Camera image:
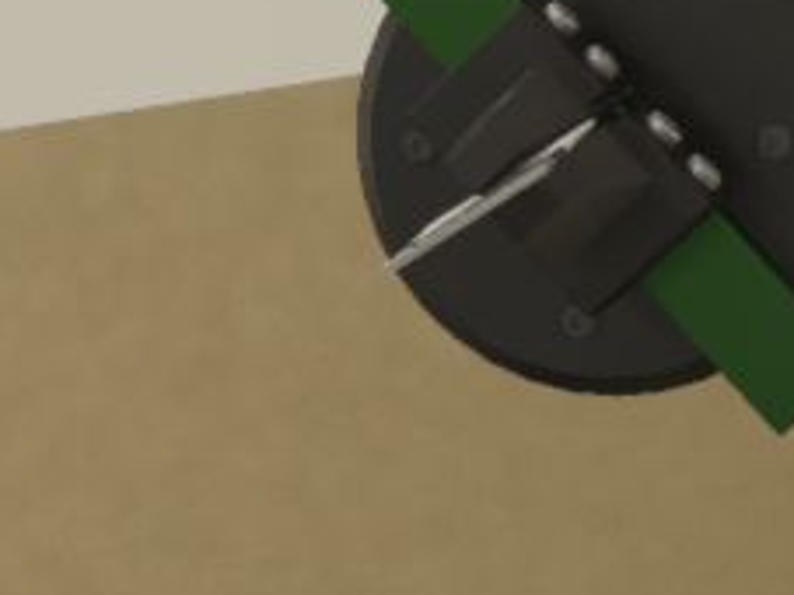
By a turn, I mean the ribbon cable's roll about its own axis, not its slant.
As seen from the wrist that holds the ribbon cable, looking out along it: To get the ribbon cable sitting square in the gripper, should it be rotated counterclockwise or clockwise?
clockwise
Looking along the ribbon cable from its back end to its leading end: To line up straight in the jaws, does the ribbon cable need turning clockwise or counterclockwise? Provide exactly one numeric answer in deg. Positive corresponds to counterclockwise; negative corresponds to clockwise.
-10
